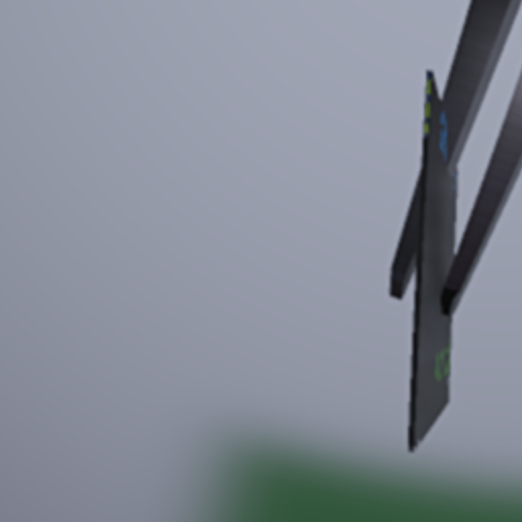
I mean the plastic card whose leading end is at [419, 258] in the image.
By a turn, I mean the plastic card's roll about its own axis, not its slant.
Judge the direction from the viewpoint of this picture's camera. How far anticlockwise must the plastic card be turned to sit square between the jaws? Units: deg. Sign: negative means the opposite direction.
-16

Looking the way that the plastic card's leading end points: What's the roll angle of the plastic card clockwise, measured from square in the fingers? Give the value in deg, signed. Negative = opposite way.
16

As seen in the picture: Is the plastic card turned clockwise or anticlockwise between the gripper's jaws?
anticlockwise

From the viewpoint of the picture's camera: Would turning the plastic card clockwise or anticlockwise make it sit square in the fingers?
clockwise
